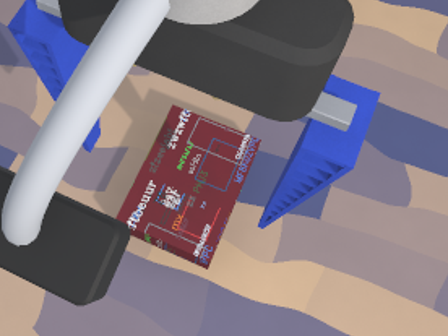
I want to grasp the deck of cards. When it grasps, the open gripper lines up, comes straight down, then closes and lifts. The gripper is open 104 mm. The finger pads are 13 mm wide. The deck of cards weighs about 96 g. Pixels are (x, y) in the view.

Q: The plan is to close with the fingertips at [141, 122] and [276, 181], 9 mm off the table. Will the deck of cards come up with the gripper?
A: Yes.
